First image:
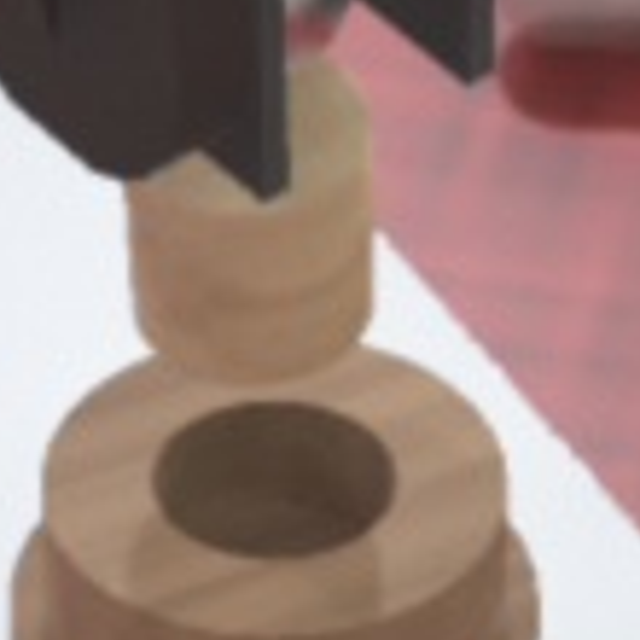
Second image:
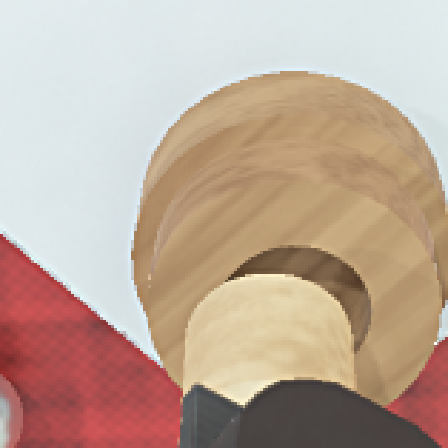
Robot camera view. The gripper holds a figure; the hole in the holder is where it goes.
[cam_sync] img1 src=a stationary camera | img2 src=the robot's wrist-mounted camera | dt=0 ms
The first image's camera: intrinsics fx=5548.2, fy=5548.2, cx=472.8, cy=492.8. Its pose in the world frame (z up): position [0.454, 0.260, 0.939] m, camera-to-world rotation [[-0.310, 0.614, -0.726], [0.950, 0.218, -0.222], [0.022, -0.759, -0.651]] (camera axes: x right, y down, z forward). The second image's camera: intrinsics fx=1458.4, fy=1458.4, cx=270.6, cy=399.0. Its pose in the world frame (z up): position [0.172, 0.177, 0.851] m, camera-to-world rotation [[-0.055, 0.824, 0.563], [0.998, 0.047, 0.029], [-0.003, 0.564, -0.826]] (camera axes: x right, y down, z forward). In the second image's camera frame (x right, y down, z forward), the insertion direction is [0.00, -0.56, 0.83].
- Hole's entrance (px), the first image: (274, 478)
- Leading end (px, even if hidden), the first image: (253, 306)
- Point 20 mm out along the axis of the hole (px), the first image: (273, 186)
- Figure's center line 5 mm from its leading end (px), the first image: (250, 239)
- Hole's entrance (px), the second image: (294, 314)
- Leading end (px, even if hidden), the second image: (269, 336)
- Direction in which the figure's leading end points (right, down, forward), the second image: [0.00, -0.65, 0.76]
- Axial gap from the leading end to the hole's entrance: 9.0 mm
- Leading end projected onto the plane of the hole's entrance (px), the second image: (269, 281)
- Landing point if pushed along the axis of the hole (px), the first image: (254, 433)
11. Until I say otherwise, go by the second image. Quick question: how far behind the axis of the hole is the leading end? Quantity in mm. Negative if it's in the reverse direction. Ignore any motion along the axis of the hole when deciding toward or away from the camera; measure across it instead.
-3.3
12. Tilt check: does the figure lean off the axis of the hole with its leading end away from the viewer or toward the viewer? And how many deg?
6° toward
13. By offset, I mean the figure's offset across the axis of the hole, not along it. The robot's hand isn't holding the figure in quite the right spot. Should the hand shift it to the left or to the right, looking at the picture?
It should shift it to the right.
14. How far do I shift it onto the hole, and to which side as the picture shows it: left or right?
2.1 mm to the right
